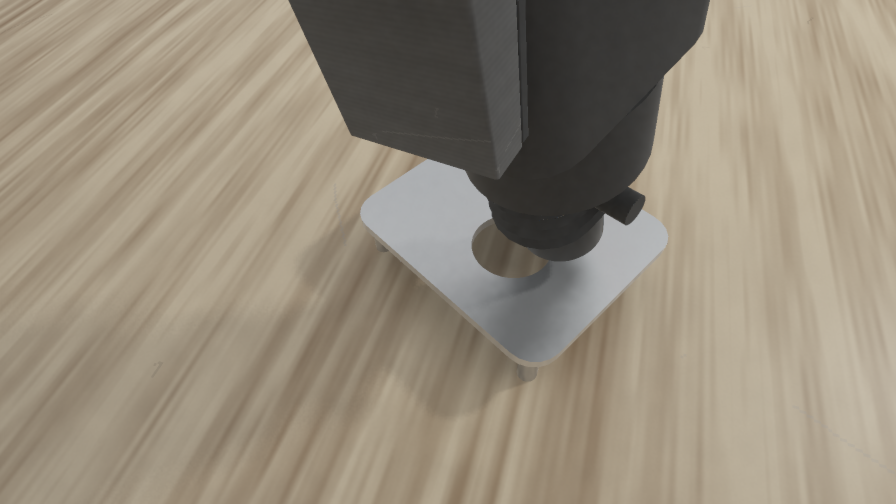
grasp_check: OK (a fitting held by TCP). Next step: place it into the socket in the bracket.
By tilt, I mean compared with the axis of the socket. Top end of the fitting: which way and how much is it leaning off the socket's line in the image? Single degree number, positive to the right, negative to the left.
-10°
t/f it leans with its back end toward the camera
true
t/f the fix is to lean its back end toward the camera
false
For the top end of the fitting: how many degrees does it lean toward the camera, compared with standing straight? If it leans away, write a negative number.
+9°
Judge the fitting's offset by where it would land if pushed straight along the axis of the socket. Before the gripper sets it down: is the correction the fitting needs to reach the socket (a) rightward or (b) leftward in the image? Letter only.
b
